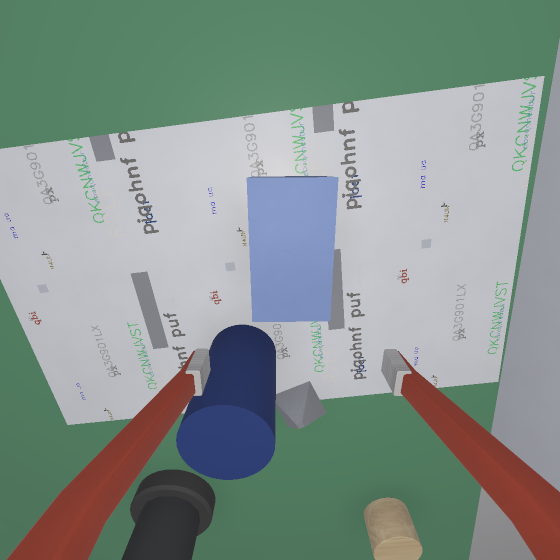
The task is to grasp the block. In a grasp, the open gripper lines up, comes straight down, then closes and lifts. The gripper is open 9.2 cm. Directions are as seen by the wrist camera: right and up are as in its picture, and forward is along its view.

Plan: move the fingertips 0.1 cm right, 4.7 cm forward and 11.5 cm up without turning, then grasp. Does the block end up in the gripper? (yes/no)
yes
